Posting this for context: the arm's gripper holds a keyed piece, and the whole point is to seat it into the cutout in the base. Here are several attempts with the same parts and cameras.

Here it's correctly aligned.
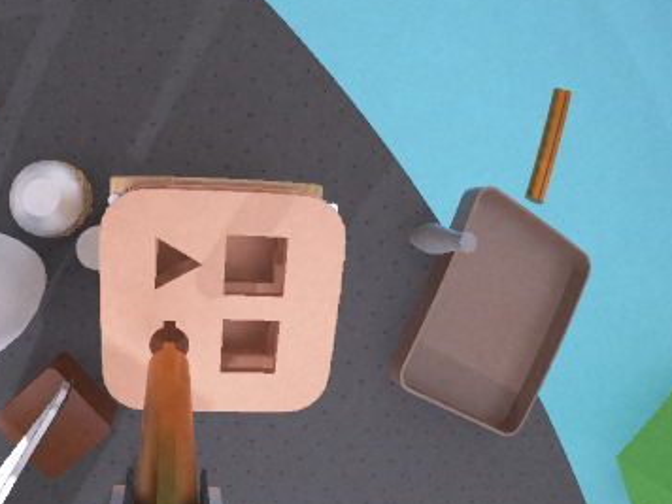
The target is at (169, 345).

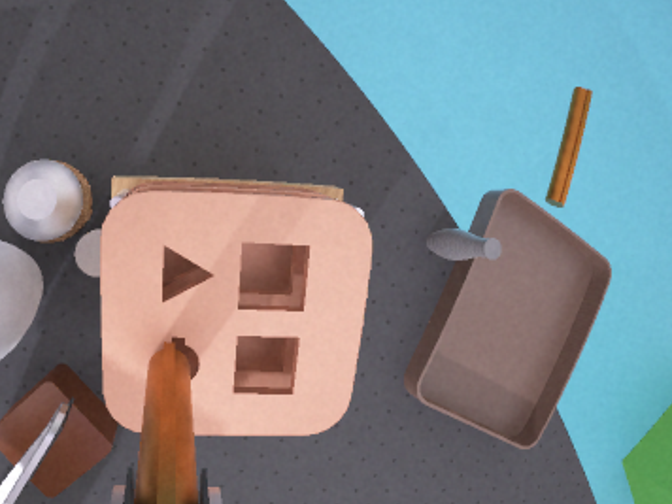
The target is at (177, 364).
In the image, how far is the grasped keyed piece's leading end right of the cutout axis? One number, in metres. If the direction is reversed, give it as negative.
-0.0034
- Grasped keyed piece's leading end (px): (168, 367)
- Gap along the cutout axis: 0.0007 m

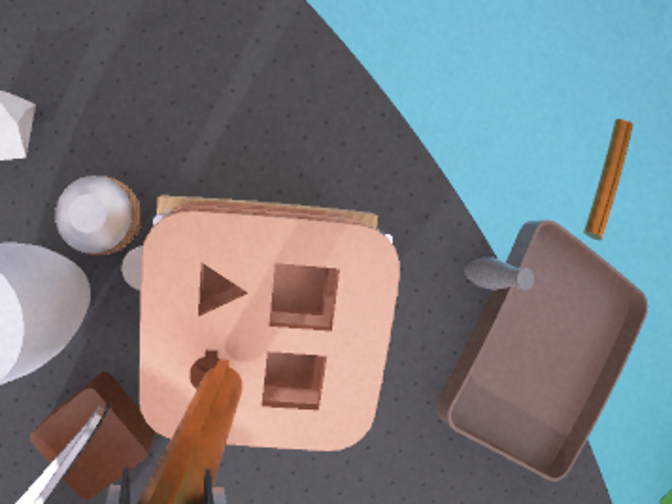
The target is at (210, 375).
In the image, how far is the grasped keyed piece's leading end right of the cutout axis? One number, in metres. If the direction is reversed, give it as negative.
0.0052
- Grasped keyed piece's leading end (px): (222, 385)
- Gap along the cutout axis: 0.0113 m

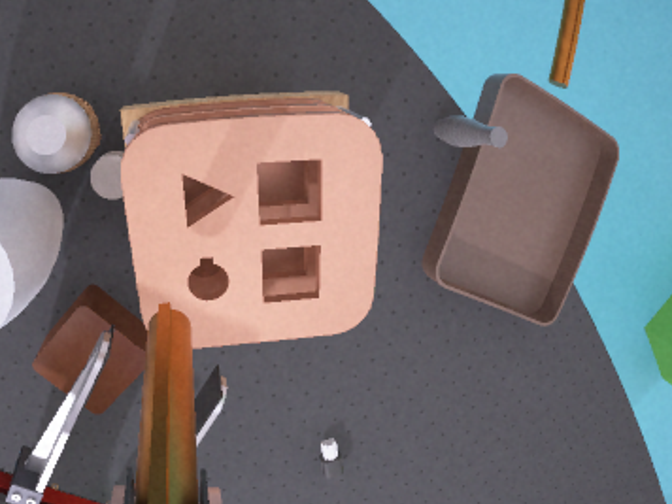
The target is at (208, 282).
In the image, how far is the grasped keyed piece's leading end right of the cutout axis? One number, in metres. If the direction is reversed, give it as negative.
-0.0166
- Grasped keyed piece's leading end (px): (169, 327)
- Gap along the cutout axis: 0.0259 m

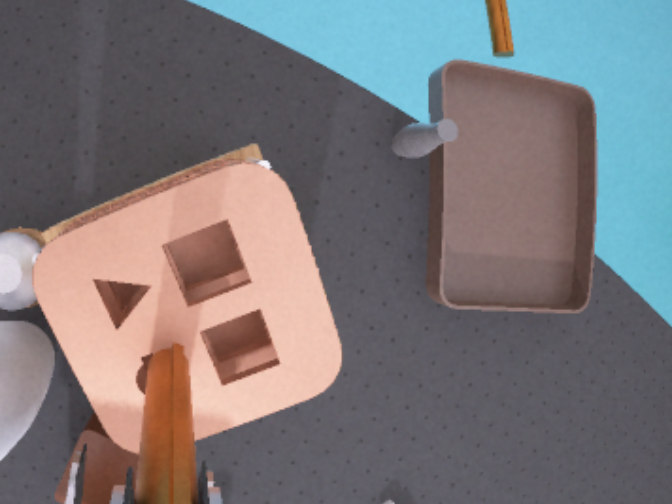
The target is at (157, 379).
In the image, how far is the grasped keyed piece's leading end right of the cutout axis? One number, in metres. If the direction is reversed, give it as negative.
0.0041
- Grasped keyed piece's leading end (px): (168, 367)
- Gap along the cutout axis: 0.0002 m

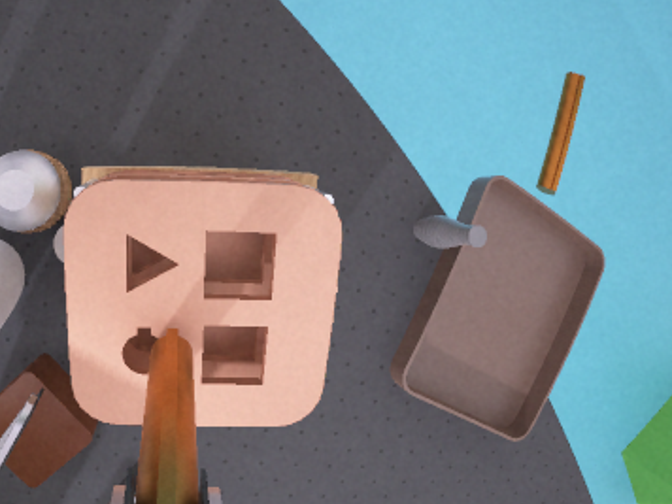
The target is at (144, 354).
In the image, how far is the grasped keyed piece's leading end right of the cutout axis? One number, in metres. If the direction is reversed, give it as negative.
0.0105
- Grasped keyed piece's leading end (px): (171, 354)
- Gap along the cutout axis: 0.0005 m

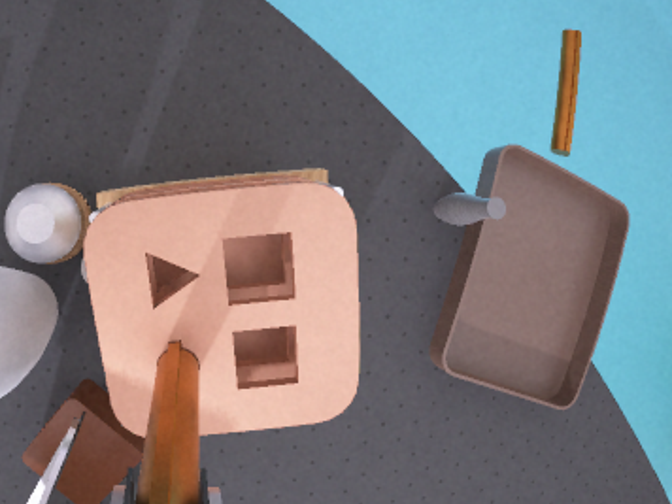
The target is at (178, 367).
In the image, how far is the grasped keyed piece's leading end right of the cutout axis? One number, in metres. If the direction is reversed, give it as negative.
0.0000
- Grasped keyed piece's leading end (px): (177, 368)
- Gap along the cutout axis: 0.0020 m

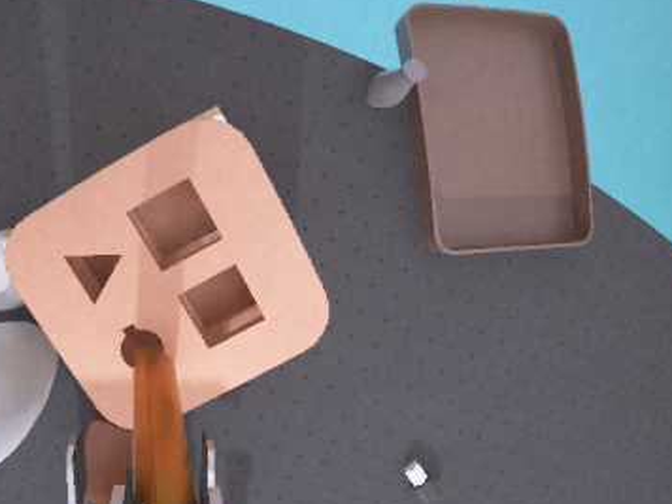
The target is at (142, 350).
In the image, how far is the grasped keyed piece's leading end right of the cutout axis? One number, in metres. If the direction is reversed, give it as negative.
0.0054
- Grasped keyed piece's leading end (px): (154, 370)
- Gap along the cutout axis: 0.0013 m
